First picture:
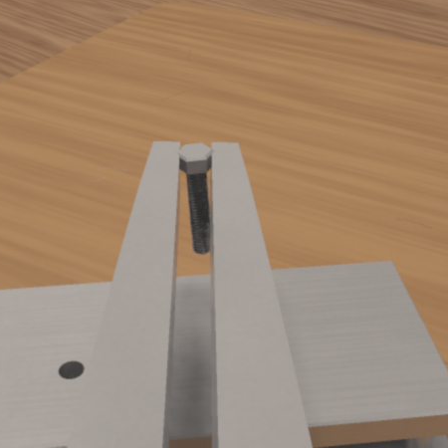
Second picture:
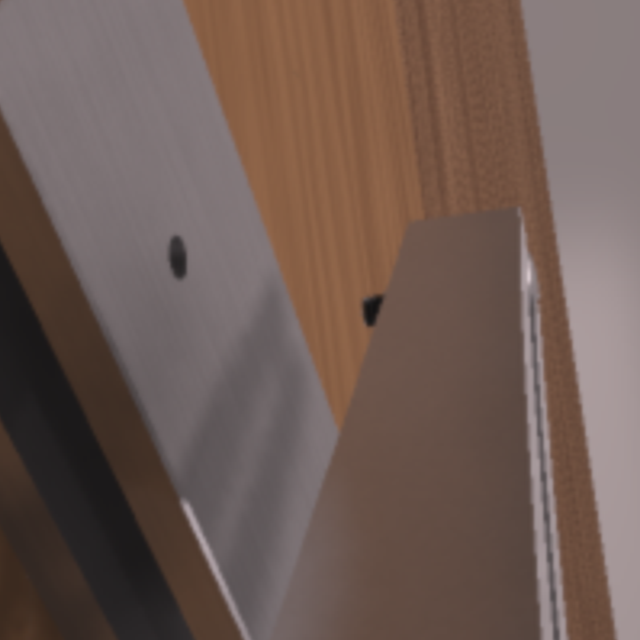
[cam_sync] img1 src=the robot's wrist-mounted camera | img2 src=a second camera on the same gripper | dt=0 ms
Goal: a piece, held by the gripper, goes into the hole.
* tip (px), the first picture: (202, 249)
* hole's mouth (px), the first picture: (71, 370)
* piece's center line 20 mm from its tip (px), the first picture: (195, 159)
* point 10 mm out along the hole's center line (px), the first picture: (66, 326)
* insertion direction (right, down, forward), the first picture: [0.01, 0.88, 0.47]
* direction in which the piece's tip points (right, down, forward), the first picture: [0.06, 0.88, 0.47]
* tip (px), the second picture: (365, 312)
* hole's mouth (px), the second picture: (178, 257)
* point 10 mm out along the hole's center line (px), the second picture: (271, 241)
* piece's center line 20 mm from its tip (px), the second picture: (518, 280)
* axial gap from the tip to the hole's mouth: 11.3 mm
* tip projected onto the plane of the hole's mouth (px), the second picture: (279, 326)
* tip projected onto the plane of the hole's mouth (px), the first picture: (203, 295)
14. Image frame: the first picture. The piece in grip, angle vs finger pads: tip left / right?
right
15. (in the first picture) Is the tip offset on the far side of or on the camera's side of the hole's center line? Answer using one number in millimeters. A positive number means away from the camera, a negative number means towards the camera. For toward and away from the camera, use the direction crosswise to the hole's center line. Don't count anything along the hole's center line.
17.9
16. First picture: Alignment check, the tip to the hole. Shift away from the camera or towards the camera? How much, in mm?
towards, 17.9 mm
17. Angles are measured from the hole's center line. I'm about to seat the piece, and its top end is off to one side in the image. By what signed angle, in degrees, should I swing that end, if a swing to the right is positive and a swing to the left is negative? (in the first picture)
3°
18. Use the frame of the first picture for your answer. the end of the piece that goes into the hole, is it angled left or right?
right
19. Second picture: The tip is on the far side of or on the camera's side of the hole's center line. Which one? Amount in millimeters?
far side, 29.9 mm
